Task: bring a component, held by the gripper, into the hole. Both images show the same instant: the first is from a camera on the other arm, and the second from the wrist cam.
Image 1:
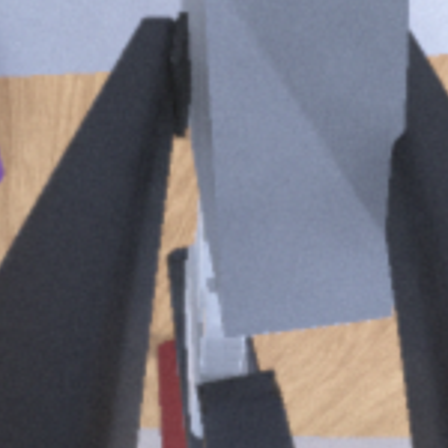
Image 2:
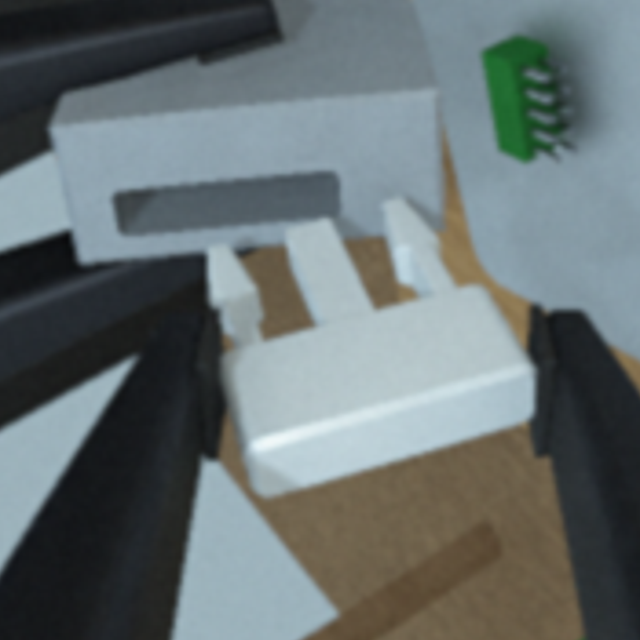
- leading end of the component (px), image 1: (224, 225)
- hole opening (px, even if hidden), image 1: (260, 237)
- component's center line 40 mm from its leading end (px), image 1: (213, 347)
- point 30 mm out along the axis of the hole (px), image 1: (264, 361)
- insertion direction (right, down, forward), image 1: [-0.02, -0.92, -0.40]
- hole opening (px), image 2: (226, 204)
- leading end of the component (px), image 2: (309, 241)
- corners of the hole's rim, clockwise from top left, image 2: (110, 191), (338, 169), (342, 216), (119, 238)
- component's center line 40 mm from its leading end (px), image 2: (384, 404)
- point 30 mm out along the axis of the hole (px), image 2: (219, 307)
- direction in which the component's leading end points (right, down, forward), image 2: [-0.29, -0.61, 0.74]
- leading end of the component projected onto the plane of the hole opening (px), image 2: (308, 223)
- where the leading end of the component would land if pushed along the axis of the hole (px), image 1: (222, 200)
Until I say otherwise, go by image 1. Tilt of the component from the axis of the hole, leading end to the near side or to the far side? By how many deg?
near side, 12°
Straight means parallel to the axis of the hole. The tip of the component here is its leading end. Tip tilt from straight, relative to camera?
12° toward the camera.
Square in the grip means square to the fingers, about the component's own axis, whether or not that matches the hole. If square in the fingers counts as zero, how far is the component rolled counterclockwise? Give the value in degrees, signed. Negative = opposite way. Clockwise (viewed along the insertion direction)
6
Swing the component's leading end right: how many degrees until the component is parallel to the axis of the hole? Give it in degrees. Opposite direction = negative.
-6
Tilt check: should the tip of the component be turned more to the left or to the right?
left
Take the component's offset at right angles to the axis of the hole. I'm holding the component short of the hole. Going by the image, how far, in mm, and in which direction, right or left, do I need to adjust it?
6.5 mm, right
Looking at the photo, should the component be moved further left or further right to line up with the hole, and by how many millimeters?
Further right, 6.5 mm
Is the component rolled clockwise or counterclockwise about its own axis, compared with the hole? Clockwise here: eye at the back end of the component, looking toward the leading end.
counterclockwise
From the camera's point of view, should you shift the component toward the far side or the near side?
The near side
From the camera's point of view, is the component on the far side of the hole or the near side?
The far side
